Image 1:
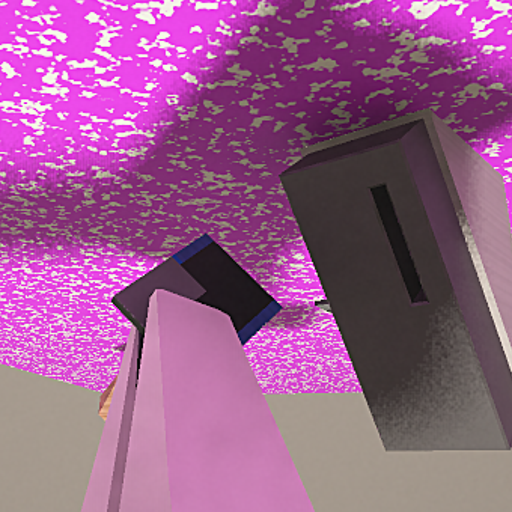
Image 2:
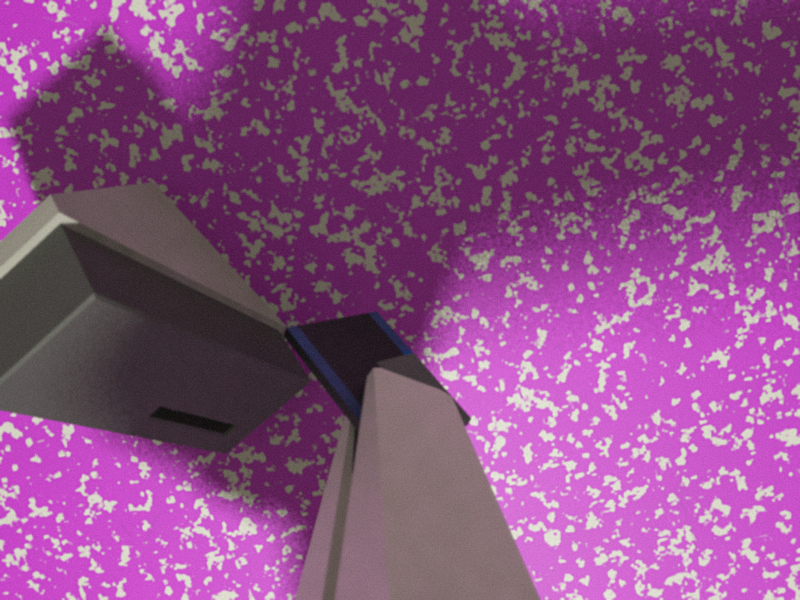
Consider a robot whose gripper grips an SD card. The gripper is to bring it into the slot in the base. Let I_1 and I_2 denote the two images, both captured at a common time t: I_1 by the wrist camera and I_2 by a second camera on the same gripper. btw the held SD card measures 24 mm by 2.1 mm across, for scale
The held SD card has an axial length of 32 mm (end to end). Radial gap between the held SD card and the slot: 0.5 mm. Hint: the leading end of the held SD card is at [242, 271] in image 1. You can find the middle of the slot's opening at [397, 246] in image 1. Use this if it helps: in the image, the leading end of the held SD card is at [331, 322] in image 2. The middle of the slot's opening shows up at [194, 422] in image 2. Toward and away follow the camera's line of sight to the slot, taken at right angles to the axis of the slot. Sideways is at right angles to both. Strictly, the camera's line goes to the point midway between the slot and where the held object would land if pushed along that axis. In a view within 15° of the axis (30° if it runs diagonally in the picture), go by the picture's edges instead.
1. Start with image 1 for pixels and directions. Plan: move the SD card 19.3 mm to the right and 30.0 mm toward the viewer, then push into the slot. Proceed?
No. Tilt the SD card's rear end 2° to the right and 4° toward the viewer, pivoting on its leading end. Twist it 32° clockwise, as seen from its rear end. Then make that move, and guide it straight in.
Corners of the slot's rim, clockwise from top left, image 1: [369, 189], [384, 185], [426, 302], [411, 304]
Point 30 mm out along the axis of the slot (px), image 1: [343, 316]
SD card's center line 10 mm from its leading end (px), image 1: [217, 291]
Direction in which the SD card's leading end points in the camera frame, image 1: [0.59, -0.38, 0.71]
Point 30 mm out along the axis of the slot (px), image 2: [259, 547]
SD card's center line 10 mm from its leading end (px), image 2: [359, 355]
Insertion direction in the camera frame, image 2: [-0.53, -0.71, 0.46]
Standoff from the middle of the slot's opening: 2.0 mm
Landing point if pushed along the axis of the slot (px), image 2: [327, 314]
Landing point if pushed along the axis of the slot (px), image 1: [246, 268]
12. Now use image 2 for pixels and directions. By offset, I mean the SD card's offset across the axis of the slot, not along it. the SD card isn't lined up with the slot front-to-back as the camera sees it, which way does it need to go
back, away from the camera
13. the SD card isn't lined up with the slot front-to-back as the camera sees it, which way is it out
forward, toward the camera
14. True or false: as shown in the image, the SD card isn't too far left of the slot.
True
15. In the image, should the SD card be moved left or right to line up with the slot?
Left
